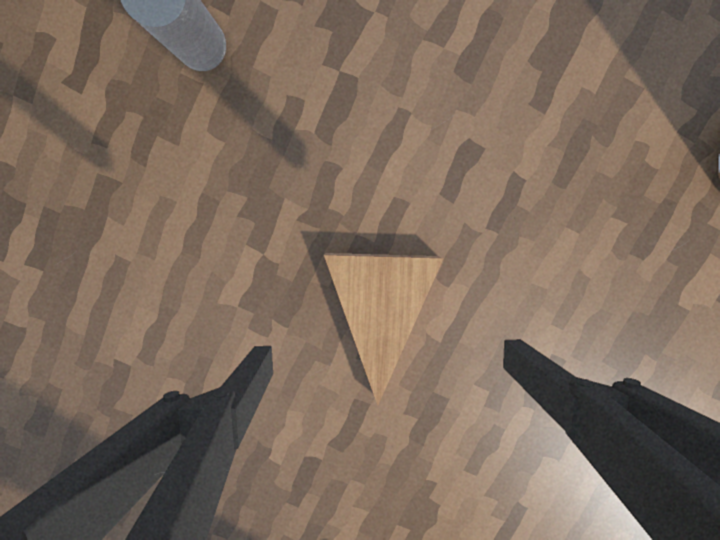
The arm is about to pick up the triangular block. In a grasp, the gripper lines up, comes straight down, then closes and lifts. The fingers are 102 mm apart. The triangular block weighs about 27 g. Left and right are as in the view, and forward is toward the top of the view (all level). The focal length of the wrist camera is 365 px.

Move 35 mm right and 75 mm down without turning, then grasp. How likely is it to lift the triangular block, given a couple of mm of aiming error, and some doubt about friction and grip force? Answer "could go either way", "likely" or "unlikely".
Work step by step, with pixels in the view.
Open fingertips: (352, 312) and (509, 308)
Their height above the table: 7 mm
Way in: a finger hits the triangular block at (352, 323).
Answer: unlikely

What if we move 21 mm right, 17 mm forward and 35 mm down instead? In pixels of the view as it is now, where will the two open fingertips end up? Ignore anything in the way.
(325, 302) and (516, 297)

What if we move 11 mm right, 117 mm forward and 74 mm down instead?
(310, 119) and (482, 117)

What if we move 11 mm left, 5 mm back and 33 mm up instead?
(222, 414) and (511, 405)

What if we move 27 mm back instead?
(275, 418) and (499, 411)

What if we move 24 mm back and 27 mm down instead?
(285, 382) and (479, 376)

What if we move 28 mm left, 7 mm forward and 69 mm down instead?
(249, 305) and (414, 301)
